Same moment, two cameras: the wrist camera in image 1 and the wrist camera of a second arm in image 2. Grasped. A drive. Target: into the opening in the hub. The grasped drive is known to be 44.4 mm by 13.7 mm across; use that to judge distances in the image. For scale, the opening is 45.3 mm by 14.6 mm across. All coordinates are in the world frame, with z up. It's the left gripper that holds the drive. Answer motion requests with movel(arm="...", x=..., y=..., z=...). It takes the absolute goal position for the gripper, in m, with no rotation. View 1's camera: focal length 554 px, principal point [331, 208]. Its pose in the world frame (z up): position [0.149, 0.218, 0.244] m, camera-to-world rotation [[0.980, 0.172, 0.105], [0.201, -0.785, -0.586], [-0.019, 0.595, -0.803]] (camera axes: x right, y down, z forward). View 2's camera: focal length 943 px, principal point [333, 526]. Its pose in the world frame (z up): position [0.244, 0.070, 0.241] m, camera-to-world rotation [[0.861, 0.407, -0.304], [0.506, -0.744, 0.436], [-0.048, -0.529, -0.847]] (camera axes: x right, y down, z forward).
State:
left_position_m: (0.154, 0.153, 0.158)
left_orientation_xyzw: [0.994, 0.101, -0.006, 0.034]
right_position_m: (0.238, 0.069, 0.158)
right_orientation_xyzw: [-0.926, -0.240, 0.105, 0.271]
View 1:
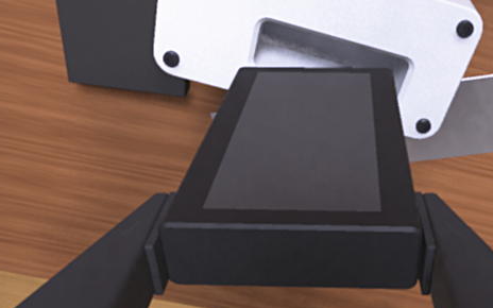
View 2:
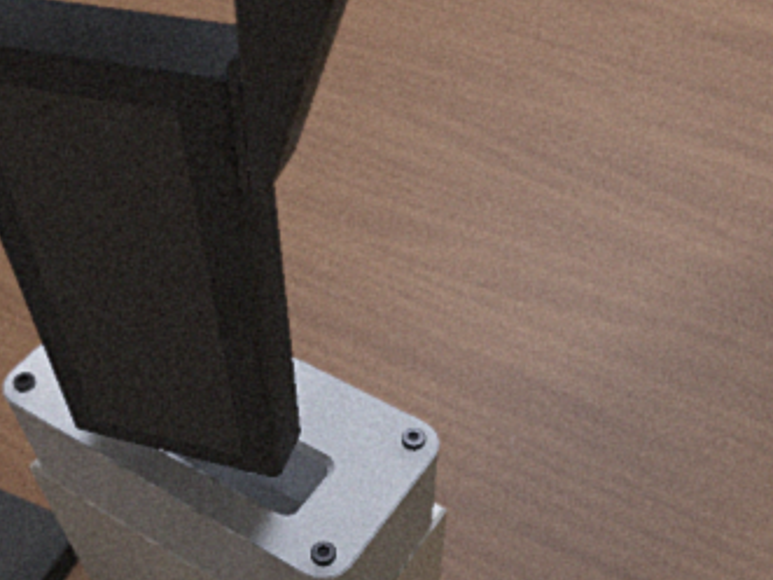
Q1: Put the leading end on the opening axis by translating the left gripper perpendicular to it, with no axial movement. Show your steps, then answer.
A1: Now at (0.154, 0.153, 0.158)
Move by (0.003, 0.005, 0.000)
x: 0.154 + 0.003 = 0.157
y: 0.153 + 0.005 = 0.158
z: 0.158 + 0.000 = 0.158
Answer: movel(arm="left", x=0.157, y=0.158, z=0.158)
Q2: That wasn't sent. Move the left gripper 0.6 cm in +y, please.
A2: movel(arm="left", x=0.154, y=0.159, z=0.158)
